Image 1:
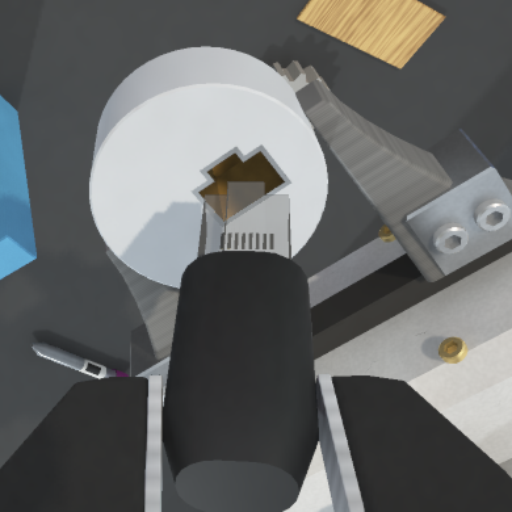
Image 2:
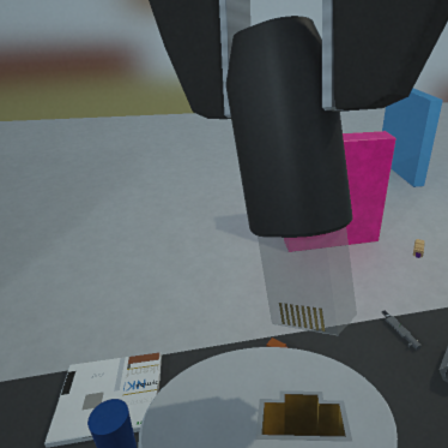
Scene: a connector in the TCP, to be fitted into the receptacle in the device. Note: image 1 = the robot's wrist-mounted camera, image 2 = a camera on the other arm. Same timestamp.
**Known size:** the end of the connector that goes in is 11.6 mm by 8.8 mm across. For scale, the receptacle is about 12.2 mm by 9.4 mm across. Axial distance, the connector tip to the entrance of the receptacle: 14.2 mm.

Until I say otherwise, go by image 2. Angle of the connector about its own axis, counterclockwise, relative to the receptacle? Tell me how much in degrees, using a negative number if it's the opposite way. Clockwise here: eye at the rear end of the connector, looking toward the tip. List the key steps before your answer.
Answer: Across its tip, its midline runs from (283, 315) to (348, 326)
Matched to the receptacle, that would run from (277, 325) to (351, 315)
So it's rolled about 33° clockwise
Answer: -33
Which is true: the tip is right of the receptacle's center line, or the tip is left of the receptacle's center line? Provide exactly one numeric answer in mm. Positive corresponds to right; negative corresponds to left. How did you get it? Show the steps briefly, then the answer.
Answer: Tip at (314, 320), receptacle at (302, 418)
Gap along the axis ≈ 14.2 mm
Pushed straight in, it lands at (311, 402)
Its miss has a component of 8.6 px right
Scale that way ≈ 6.38 px/mm
Offset = 8.6 / 6.38 = 1.3 mm
Answer: +1.3
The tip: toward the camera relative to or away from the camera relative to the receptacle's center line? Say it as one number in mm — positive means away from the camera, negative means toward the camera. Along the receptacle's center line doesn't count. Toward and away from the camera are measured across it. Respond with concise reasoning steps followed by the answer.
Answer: Image 2: tip at (314, 320), receptacle at (302, 418)
Image 1: tip at (246, 213), receptacle at (241, 187)
Let g be the gap along the axis, d the offset away from image 2's camera, and s the offset to the right in image 2
s ≈ 1.4 mm
In image 2 it looks 13.5 mm out along the axis: 0.79 g + 0.62 d - 0.01 s = 13.5
In image 1 it looks 3.7 mm out along the axis: 0.51 g - 0.81 d - 0.29 s = 3.7
Solving: g = 14.1 mm, d = 3.8 mm
Answer: +3.8
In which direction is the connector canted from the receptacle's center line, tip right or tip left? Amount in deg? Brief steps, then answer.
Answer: Tip at (314, 320)
30 mm back along its center line: (285, 125)
If it were straight, that would be at (319, 122)
The difference has a component of 33.9 px left
At about 7.03 px/mm, that's 33.9 / 7.03 = 4.8 mm
Its rear end leans asin(4.8 / 30) = 9° that way, so its tip points right
Answer: Right, 9 degrees
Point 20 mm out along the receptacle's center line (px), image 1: (257, 259)
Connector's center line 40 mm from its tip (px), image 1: (237, 462)
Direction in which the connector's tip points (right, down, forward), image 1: [0.11, -0.58, 0.81]
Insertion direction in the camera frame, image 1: [-0.03, -0.51, 0.86]
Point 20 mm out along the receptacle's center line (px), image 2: (305, 294)
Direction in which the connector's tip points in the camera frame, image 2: [0.15, 0.98, 0.16]
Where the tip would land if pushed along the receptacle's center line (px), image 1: (236, 165)
